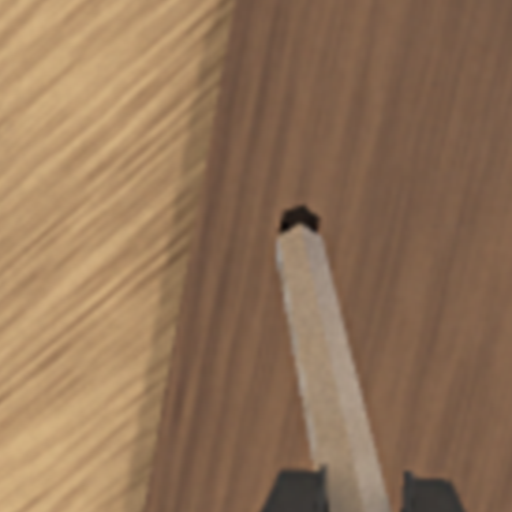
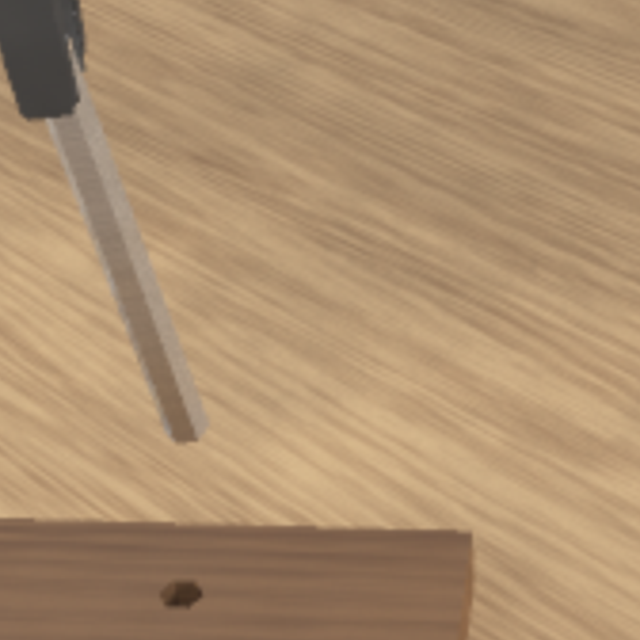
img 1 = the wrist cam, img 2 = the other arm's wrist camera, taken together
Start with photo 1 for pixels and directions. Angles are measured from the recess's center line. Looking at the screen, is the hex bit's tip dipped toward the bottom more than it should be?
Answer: No

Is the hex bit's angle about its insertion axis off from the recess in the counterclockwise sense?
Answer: Yes.

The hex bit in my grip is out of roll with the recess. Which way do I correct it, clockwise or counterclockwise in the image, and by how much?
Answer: Clockwise, by 8°.

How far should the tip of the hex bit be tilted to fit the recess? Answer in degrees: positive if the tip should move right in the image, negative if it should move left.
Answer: +7°

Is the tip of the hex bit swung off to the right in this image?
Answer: No.

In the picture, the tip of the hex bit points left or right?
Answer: left

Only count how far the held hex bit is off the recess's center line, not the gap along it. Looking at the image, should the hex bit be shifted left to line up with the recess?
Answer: Yes

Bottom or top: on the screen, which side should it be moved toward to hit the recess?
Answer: bottom
